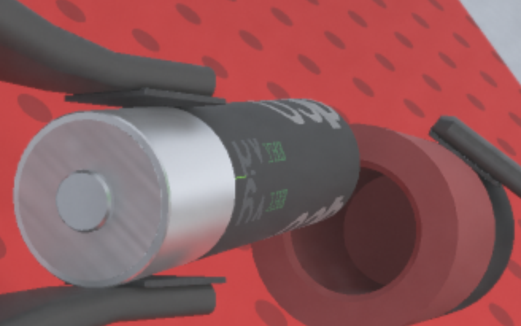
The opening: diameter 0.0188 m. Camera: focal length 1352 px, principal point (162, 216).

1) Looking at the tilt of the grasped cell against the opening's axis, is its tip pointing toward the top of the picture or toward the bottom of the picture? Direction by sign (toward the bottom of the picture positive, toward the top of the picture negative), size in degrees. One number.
-6
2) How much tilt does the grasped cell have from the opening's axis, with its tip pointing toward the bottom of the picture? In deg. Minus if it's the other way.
-6
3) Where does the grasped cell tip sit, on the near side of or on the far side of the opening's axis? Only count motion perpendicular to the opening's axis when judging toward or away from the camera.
Far side
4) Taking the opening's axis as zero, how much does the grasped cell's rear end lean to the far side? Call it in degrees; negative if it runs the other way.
+1
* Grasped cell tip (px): (299, 161)
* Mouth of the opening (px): (350, 230)
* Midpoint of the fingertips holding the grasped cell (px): (185, 191)
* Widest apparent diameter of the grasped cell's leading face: 126 px
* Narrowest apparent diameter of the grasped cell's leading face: 119 px
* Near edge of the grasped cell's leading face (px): (360, 165)
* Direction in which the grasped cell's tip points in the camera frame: [0.42, -0.10, 0.90]
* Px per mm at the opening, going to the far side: 6.7
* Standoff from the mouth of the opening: 3.3 mm
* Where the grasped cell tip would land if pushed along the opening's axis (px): (306, 162)
